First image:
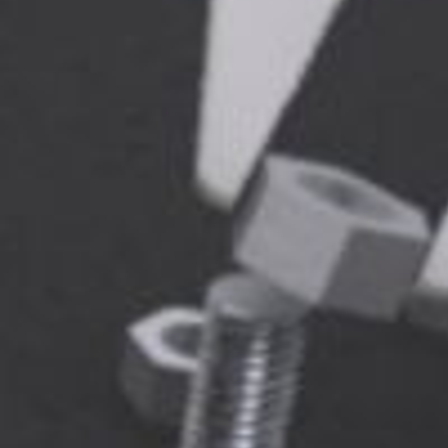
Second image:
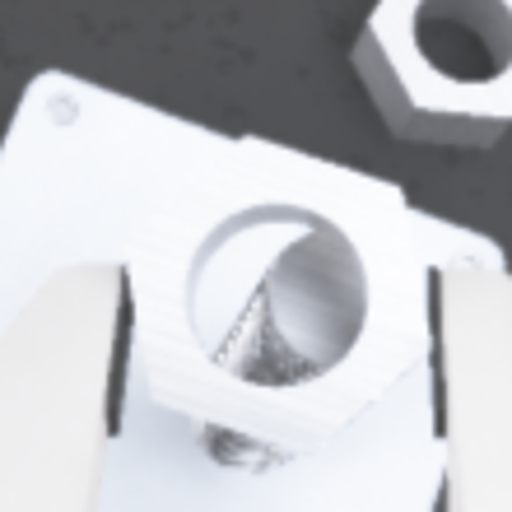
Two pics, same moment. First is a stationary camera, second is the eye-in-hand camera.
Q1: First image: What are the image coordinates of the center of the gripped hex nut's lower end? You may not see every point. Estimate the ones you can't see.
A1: x=310, y=275
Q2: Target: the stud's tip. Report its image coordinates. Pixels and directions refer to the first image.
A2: x=259, y=295
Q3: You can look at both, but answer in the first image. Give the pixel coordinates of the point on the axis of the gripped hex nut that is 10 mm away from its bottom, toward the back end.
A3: x=337, y=217
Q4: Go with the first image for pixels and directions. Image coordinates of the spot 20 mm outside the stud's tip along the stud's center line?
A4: x=281, y=177
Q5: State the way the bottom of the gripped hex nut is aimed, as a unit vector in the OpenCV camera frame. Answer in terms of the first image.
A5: [-0.32, 0.87, 0.38]
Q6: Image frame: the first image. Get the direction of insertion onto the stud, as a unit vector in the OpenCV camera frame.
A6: [-0.06, 0.88, 0.48]
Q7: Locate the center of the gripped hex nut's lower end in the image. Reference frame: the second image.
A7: x=280, y=308
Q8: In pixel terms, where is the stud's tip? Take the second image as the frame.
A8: x=340, y=298
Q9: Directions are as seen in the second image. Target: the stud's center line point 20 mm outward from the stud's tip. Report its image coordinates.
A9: x=386, y=239
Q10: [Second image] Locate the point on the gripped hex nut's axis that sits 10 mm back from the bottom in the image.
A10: x=277, y=298
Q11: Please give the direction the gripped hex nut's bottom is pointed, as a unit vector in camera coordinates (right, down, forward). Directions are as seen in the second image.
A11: [-0.08, 0.23, 0.97]
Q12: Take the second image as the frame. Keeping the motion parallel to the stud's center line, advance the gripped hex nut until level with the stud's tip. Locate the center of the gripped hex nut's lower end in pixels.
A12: x=273, y=318
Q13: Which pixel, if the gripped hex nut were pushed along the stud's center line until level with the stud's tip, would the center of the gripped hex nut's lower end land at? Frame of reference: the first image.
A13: x=306, y=299
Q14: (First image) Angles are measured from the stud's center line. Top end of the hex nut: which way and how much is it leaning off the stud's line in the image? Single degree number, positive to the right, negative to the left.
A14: 13°
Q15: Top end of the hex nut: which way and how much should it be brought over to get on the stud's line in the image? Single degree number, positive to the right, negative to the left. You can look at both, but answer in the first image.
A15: -13°
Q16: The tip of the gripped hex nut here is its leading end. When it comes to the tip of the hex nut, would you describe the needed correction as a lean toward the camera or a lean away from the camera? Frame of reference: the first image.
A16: Away
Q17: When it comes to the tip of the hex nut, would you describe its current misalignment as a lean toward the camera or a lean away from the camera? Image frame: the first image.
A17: Toward
